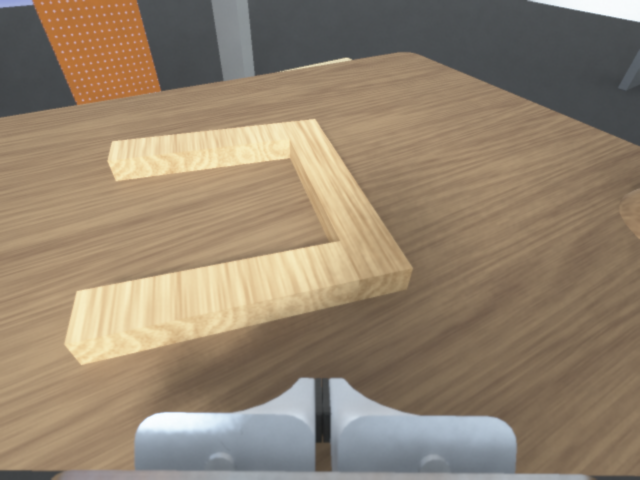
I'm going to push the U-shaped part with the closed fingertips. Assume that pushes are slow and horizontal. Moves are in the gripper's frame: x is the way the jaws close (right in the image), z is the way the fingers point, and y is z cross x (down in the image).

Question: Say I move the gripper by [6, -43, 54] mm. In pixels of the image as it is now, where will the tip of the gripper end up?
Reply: [336, 234]

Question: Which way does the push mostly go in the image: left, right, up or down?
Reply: up

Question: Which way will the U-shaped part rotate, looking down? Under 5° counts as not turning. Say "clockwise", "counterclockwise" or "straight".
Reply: counterclockwise

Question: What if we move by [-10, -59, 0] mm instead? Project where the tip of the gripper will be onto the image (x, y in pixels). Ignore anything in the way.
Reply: [290, 186]

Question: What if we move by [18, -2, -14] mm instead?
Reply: [393, 410]
